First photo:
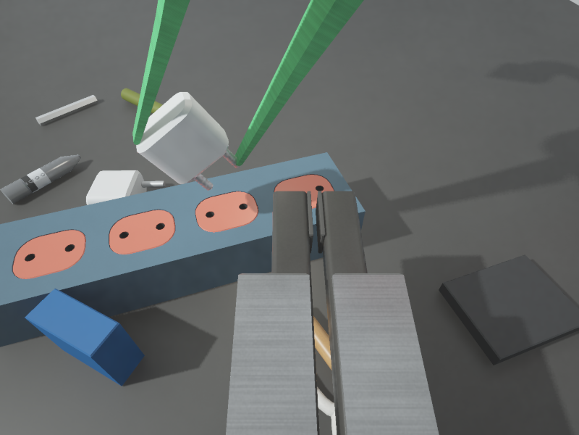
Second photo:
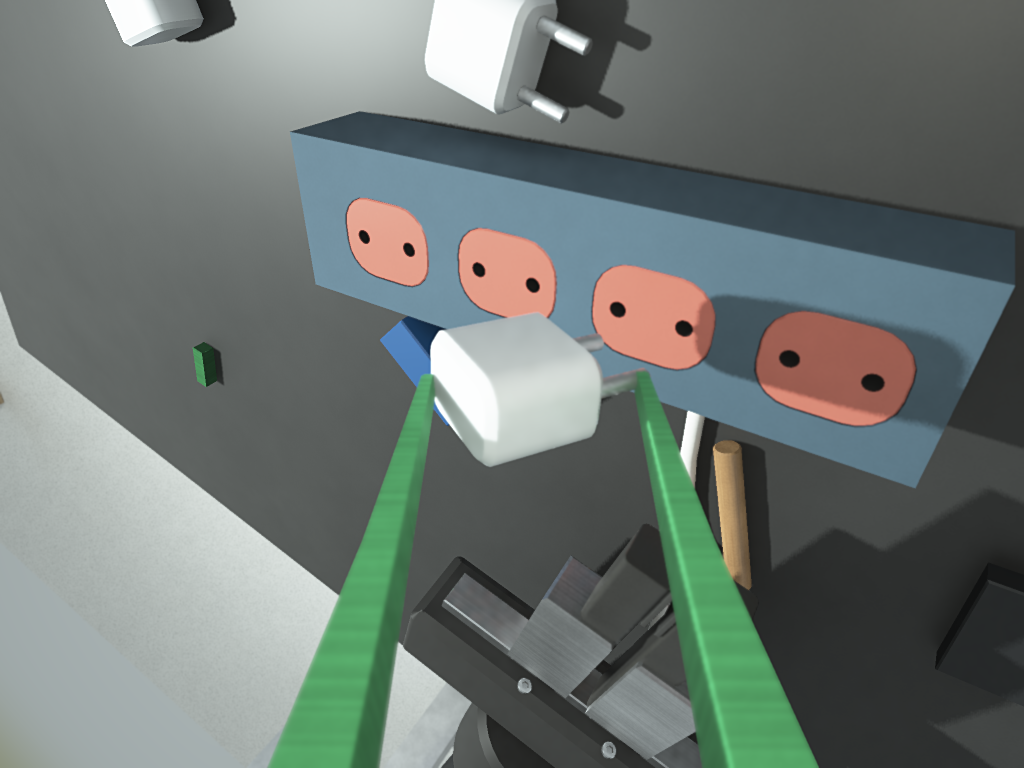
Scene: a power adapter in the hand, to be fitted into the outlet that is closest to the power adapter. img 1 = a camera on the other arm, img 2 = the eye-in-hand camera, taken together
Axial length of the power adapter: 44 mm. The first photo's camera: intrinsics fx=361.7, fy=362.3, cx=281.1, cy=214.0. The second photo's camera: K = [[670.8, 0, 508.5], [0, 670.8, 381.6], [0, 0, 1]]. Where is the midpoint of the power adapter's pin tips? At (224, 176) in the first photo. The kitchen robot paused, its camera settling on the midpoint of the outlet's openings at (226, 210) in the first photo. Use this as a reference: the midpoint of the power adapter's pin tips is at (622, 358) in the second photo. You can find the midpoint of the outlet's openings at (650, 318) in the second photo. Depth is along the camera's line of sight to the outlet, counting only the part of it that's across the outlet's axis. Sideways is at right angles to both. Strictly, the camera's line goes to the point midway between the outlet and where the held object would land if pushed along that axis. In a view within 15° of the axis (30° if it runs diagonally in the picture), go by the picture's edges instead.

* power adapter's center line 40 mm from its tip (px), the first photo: (166, 124)
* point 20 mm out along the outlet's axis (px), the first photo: (221, 184)
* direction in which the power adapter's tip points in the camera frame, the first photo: [0.52, 0.49, 0.70]
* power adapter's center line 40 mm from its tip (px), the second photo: (472, 394)
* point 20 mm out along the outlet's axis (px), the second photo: (619, 352)
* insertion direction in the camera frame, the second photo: [0.53, -0.48, 0.70]
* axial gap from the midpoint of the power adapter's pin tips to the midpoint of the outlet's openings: 23.7 mm
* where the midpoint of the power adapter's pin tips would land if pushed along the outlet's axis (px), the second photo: (658, 317)
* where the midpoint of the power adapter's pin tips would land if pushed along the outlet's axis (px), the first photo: (230, 208)
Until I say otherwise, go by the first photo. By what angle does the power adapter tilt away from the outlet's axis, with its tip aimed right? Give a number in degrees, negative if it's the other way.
+31
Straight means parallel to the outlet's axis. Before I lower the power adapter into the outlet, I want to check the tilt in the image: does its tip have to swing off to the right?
No
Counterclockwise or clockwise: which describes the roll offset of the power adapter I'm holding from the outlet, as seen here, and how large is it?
Counterclockwise, 2°.
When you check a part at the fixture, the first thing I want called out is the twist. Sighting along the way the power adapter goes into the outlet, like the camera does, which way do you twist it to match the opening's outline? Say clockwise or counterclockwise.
clockwise
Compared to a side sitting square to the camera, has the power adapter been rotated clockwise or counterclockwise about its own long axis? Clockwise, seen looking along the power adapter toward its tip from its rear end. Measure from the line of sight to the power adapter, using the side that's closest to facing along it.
clockwise
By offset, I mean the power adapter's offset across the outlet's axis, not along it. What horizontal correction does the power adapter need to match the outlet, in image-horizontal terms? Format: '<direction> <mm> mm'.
left 2.1 mm
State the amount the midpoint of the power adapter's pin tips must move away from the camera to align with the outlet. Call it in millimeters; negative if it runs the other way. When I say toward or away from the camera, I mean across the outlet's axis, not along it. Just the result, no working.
-1.2
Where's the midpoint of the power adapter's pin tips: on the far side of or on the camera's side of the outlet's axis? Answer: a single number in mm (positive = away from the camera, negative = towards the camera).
+1.2
